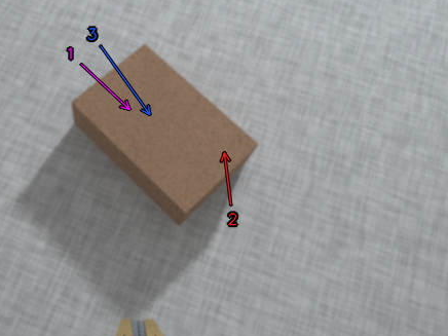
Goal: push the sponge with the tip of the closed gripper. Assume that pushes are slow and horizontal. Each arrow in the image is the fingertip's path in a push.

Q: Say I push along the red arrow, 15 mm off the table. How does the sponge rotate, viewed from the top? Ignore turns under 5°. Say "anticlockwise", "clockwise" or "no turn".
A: anticlockwise
